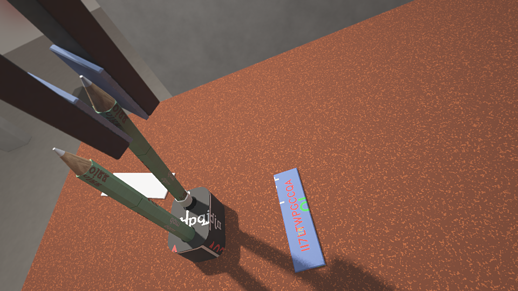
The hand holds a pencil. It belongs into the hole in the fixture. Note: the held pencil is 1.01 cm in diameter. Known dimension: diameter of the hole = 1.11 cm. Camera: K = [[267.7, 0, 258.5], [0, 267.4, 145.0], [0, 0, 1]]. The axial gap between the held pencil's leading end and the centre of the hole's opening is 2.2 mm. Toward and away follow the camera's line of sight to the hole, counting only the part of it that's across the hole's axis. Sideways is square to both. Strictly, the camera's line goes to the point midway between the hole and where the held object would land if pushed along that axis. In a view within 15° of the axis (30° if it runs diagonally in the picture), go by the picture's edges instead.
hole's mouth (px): (190, 203)
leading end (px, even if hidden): (186, 201)
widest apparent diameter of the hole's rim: 15 px
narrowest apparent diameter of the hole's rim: 10 px
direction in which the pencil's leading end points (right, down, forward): [0.06, 0.53, 0.85]
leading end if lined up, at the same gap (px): (188, 202)
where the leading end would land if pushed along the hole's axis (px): (187, 202)

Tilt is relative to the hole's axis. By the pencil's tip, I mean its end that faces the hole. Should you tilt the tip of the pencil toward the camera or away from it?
toward

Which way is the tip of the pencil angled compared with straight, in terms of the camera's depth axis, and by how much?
Away from the camera, 16°

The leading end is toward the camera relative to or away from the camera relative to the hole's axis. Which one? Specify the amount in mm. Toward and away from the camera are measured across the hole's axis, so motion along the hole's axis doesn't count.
away, 2.5 mm
